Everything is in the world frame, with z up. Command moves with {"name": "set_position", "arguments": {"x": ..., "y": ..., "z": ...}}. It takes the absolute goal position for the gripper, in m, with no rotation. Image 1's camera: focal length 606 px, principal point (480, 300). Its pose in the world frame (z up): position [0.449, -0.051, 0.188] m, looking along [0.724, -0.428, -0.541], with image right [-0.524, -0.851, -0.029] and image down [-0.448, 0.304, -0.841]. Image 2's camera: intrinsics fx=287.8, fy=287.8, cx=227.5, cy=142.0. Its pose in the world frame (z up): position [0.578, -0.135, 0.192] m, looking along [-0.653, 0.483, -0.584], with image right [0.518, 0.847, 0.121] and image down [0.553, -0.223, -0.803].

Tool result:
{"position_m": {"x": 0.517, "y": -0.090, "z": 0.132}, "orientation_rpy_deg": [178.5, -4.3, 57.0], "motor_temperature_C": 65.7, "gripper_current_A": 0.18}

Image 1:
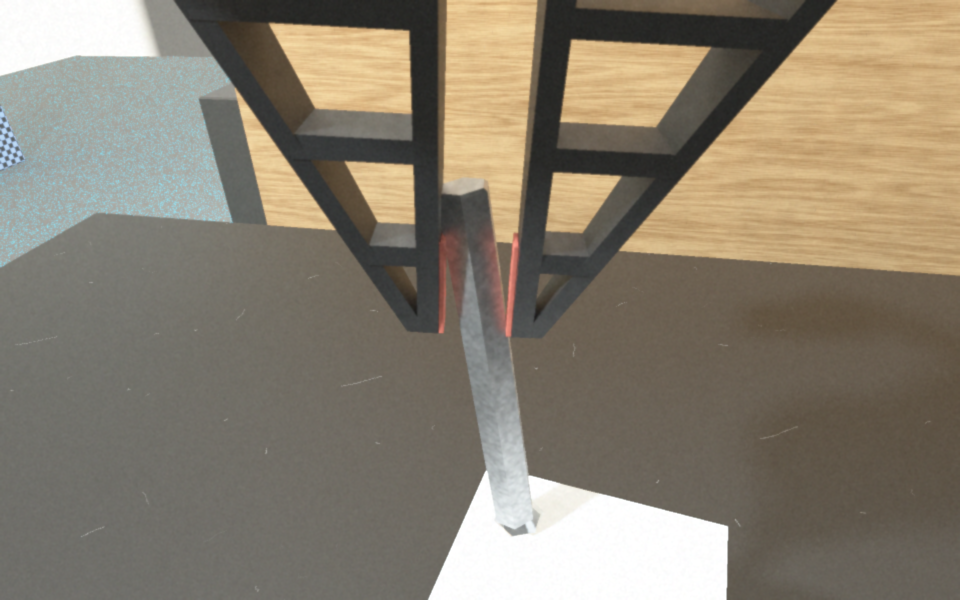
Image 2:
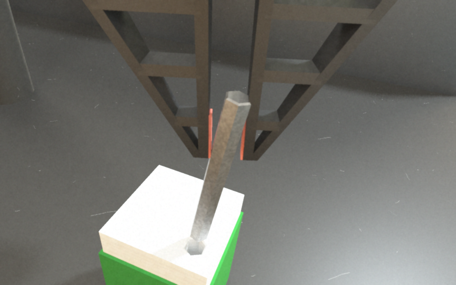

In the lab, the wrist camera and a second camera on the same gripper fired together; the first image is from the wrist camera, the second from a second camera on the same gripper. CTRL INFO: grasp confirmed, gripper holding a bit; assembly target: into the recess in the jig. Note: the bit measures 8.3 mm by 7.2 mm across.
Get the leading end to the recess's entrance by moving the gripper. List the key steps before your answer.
Now at {"x": 0.517, "y": -0.090, "z": 0.132}
Move by {"x": 0.002, "y": -0.002, "z": -0.004}
x: 0.517 + 0.002 = 0.519
y: -0.090 - 0.002 = -0.092
z: 0.132 - 0.004 = 0.128
Answer: {"name": "set_position", "arguments": {"x": 0.519, "y": -0.092, "z": 0.128}}

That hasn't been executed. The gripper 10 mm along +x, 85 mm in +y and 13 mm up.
{"name": "set_position", "arguments": {"x": 0.527, "y": -0.005, "z": 0.145}}

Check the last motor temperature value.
65.7 C
